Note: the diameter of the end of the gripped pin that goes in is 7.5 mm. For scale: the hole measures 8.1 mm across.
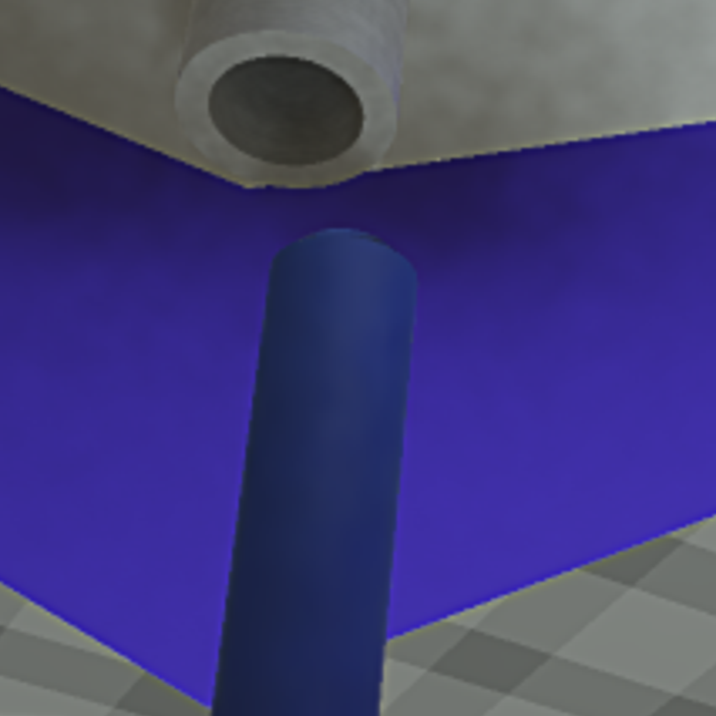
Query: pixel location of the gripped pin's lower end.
(346, 255)
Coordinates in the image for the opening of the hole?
(286, 112)
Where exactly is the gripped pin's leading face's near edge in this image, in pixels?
(350, 229)
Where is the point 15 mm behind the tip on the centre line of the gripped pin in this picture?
(317, 516)
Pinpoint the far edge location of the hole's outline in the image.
(280, 164)
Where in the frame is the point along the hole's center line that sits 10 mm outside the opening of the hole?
(265, 255)
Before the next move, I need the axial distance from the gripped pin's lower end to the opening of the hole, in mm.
7.6
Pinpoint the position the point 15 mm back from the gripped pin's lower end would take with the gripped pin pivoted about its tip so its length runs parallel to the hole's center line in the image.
(319, 495)
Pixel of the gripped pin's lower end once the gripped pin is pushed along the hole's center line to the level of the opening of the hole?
(358, 148)
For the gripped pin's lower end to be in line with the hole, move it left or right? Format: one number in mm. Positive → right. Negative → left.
-4.0
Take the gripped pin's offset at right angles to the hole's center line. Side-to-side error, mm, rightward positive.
4.0 mm
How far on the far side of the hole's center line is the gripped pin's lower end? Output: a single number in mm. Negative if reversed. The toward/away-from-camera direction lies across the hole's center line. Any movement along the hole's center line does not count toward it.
2.0
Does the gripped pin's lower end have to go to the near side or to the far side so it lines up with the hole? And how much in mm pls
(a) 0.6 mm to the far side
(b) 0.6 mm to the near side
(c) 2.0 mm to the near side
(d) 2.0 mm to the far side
c
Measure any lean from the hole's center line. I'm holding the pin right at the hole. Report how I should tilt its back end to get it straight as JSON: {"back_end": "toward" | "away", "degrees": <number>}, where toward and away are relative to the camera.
{"back_end": "toward", "degrees": 7}
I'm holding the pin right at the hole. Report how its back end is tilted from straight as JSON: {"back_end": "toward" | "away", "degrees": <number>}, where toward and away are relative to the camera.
{"back_end": "away", "degrees": 7}
